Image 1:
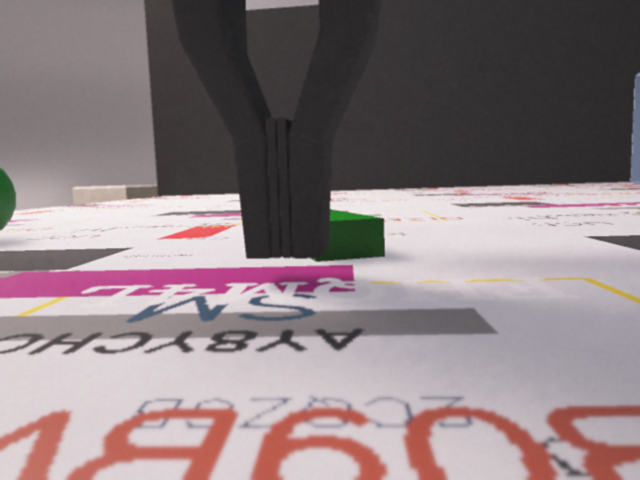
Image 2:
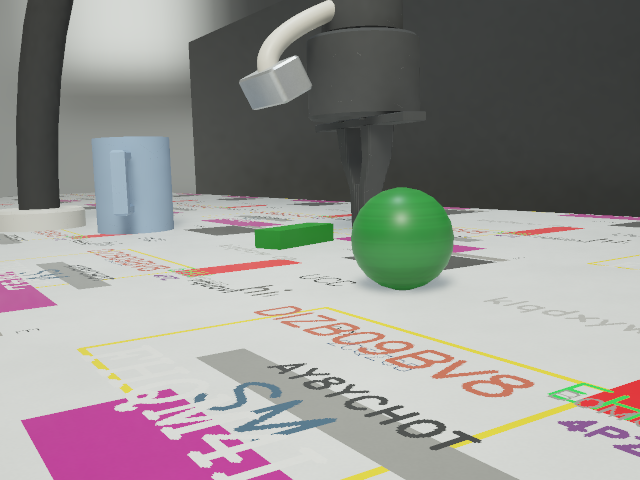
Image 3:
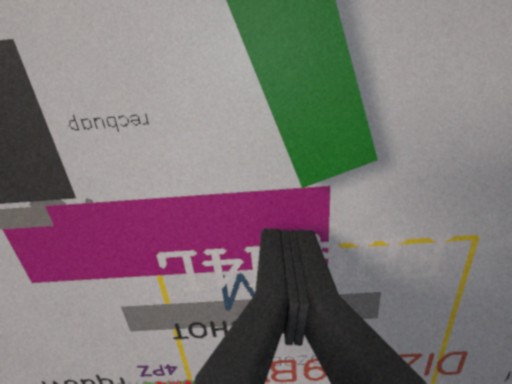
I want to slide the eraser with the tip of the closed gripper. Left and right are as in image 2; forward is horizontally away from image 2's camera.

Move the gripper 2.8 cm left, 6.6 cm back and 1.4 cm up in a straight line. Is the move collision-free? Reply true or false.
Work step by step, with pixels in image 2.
Path of the gripper's tip: [366, 229] to [330, 218]
Height above the table: 0.7 cm to 2.1 cm
Nothing is in the way.
Answer: true
